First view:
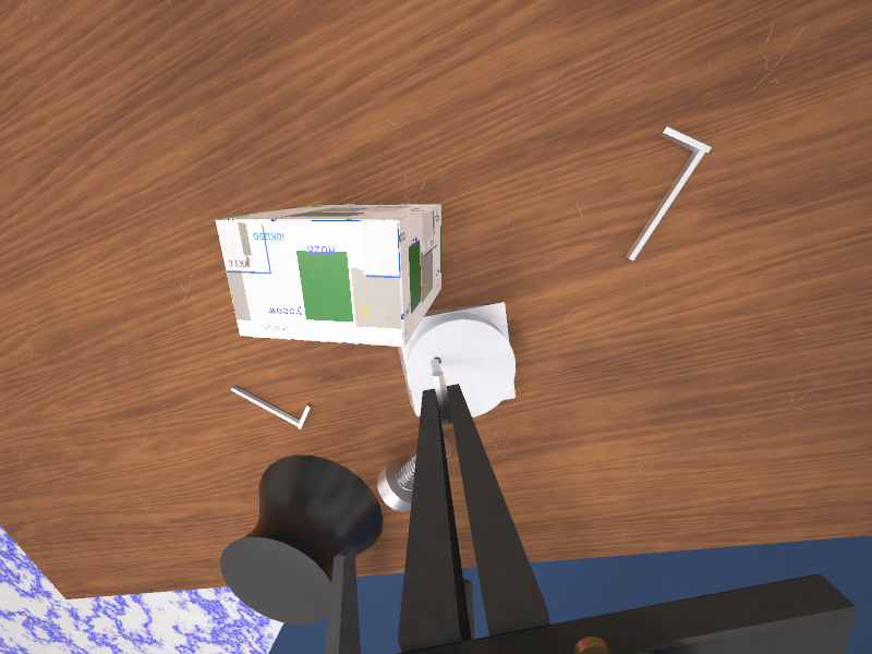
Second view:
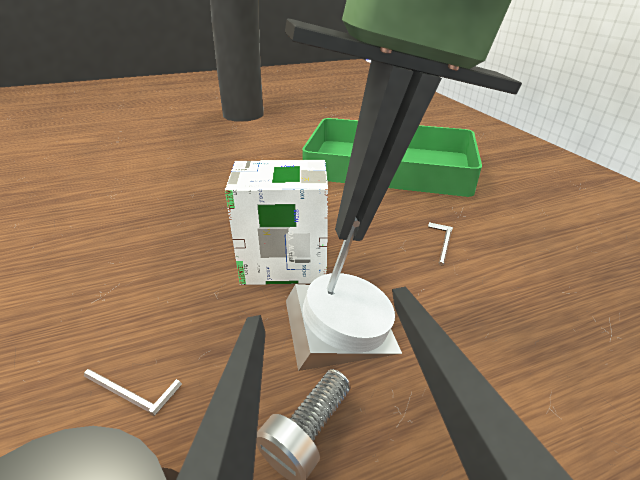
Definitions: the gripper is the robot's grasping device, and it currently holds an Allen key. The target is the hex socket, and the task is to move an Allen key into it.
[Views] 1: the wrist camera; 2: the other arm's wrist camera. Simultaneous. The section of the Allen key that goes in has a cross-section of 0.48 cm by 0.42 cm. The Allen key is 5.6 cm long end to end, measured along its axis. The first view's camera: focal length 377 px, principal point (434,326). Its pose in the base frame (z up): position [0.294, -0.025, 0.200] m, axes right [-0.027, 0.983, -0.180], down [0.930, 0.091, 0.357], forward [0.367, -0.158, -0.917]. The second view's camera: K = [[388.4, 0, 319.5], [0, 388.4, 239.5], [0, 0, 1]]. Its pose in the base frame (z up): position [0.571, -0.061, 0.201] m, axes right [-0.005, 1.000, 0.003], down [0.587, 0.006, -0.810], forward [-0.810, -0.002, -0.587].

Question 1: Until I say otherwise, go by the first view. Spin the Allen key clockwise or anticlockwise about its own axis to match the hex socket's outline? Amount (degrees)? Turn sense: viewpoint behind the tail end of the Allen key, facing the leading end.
Can't tell exactly from this view: probably between 10.0° clockwise and 21.0° anticlockwise. A closer look or another angle would help.

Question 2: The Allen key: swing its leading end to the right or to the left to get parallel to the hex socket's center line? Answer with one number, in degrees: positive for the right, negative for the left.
1.2
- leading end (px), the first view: (434,362)
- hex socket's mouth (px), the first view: (436,361)
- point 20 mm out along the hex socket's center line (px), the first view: (439,377)
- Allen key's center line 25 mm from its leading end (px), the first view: (439,383)
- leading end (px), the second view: (329,290)
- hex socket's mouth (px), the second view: (330,292)
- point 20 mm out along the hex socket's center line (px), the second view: (339,268)
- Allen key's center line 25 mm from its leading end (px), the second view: (341,259)
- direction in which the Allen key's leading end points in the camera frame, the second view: [-0.26, 0.82, 0.51]
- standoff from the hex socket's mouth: 1.6 mm
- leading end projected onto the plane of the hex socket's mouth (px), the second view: (329,291)
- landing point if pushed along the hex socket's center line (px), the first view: (434,360)
